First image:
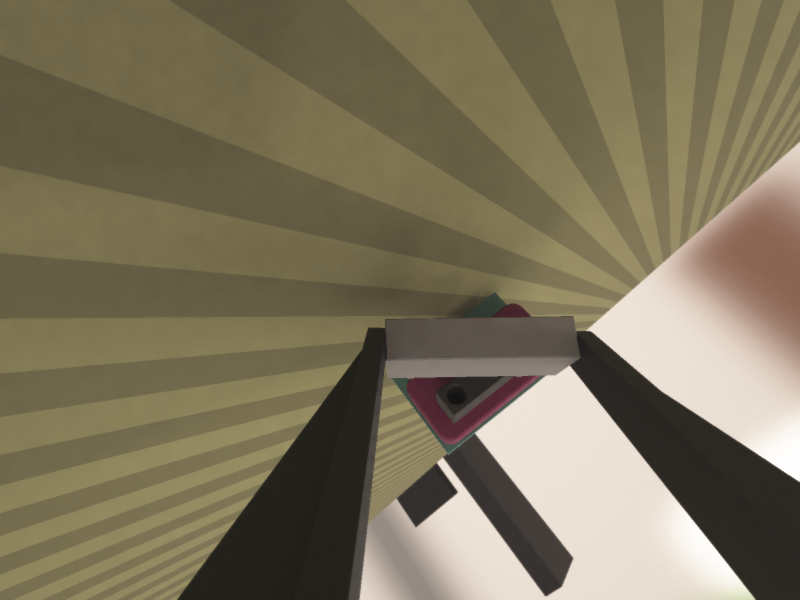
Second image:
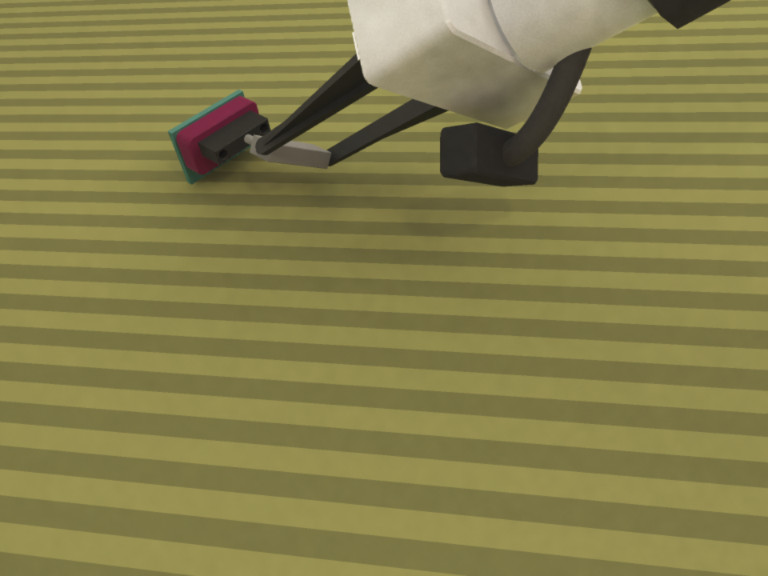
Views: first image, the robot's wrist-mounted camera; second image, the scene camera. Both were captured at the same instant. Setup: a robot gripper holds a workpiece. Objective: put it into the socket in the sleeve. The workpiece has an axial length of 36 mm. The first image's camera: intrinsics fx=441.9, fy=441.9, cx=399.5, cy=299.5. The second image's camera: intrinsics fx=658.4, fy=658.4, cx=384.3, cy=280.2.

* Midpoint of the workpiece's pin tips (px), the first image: [463, 369]
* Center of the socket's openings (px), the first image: [495, 364]
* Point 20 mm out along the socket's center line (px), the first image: [501, 347]
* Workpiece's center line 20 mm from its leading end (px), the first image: [472, 353]
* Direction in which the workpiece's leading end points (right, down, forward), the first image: [0.00, 0.38, 0.92]
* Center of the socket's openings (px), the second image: [244, 141]
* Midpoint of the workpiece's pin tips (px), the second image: [269, 141]
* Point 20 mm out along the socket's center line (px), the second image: [263, 150]
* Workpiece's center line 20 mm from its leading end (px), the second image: [286, 150]
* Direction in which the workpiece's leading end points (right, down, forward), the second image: [-0.69, -0.41, 0.60]
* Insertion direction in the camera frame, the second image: [-0.75, -0.43, 0.51]
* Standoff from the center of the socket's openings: 10.7 mm
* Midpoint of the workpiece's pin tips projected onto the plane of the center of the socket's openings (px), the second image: [258, 136]
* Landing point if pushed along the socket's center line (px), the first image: [463, 377]

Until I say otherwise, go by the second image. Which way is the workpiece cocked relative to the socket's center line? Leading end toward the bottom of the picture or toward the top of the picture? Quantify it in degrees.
0°

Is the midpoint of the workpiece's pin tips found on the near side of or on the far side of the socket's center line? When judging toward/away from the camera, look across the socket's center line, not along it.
Far side

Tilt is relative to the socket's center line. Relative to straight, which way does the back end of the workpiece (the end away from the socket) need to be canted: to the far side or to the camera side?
Far side

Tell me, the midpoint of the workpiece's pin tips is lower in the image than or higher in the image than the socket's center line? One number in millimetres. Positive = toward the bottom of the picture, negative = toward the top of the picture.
-7.4

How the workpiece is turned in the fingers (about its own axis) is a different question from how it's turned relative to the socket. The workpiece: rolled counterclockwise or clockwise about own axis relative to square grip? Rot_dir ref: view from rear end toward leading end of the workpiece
Counterclockwise

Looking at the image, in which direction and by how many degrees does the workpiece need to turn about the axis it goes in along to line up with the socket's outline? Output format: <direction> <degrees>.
counterclockwise 35
